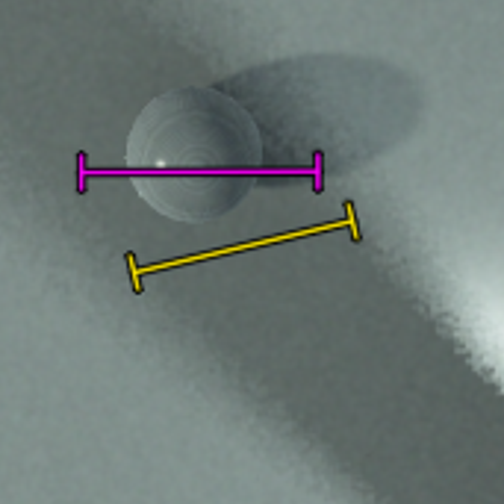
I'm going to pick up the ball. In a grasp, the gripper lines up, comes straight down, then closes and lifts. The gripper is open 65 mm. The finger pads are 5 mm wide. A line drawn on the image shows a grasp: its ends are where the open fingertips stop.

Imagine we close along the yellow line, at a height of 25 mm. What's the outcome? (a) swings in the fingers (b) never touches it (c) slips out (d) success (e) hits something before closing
b
